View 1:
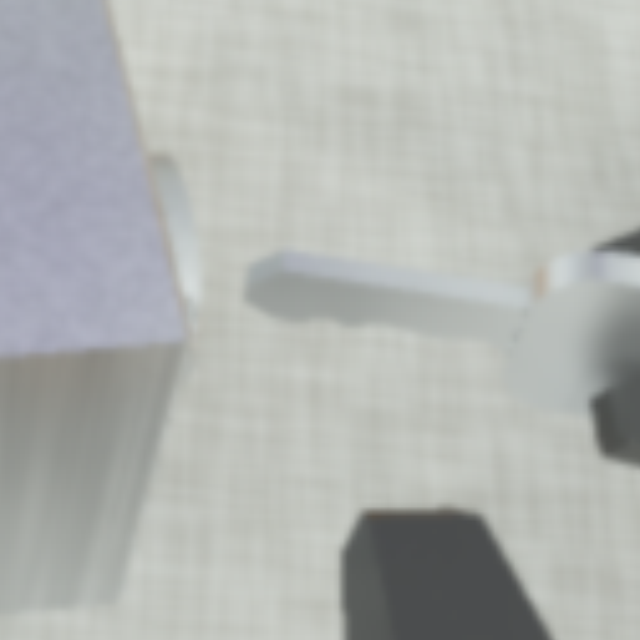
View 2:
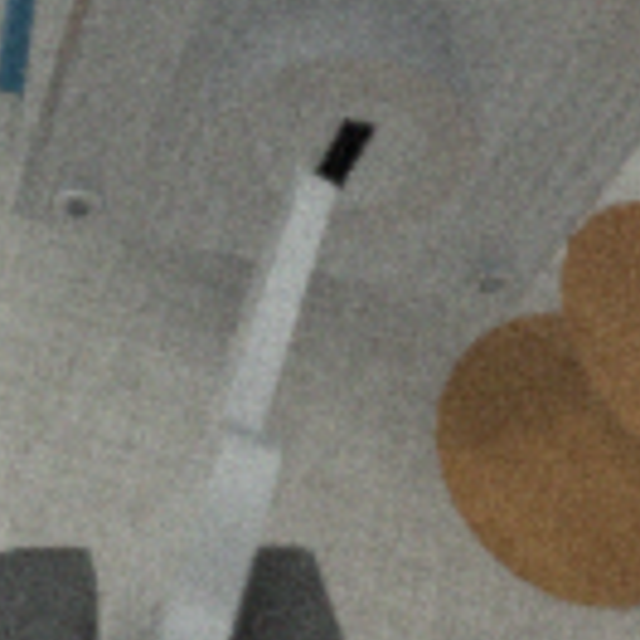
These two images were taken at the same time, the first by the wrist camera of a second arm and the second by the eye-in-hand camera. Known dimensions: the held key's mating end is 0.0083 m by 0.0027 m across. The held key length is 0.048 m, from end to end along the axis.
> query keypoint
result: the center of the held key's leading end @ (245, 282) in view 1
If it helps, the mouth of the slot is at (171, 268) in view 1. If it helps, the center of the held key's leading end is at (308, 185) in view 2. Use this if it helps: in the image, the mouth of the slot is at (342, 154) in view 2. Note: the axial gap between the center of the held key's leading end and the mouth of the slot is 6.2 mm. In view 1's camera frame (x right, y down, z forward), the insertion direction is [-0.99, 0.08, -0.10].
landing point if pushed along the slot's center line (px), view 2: (306, 125)
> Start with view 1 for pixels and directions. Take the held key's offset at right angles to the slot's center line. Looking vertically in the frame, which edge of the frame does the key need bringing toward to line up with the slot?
The top edge
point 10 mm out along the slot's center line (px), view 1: (269, 261)
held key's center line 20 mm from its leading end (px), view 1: (446, 313)
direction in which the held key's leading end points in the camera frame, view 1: [-0.99, -0.15, 0.07]
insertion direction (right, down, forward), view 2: [-0.03, -0.85, 0.52]
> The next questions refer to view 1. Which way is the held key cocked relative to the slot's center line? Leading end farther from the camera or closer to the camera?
farther
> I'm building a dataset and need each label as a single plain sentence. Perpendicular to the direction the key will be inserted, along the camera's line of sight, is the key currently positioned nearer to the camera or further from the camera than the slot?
It is positioned nearer to the camera.
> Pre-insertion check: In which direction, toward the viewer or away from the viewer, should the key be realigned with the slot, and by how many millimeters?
Away from the viewer, 4.3 mm
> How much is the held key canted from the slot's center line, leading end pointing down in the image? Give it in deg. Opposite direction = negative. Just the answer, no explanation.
-13
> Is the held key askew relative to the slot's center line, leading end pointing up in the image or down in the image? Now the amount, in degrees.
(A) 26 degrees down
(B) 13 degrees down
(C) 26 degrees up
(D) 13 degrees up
D
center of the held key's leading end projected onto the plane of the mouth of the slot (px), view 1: (183, 287)
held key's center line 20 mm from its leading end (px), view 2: (242, 384)
